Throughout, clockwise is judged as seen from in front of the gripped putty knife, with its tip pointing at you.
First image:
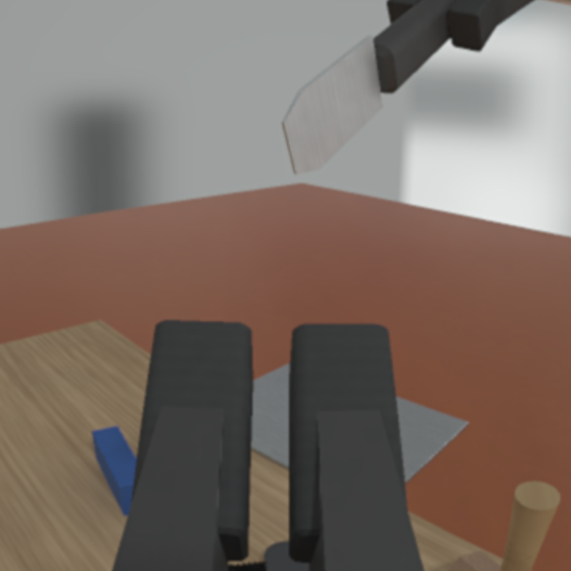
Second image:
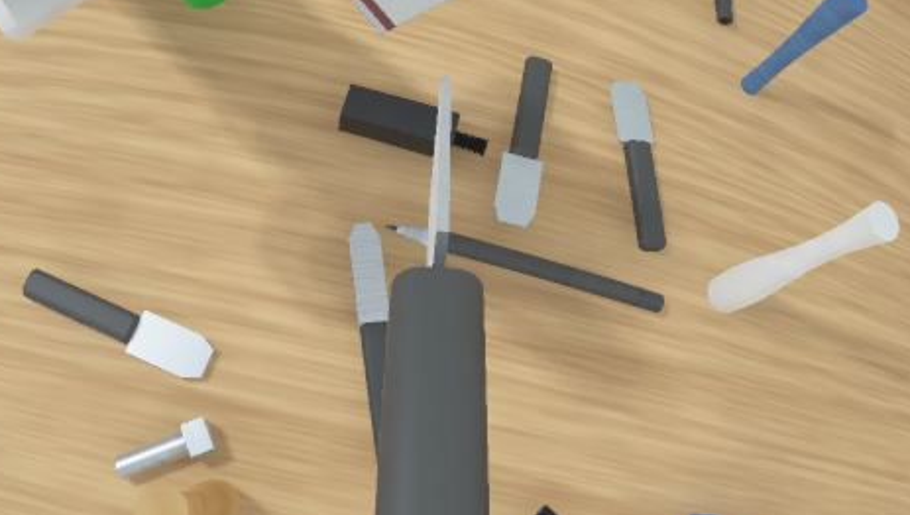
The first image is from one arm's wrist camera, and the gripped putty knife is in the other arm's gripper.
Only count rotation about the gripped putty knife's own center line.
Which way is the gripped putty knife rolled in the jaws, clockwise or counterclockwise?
Counterclockwise

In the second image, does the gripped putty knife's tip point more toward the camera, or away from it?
Away
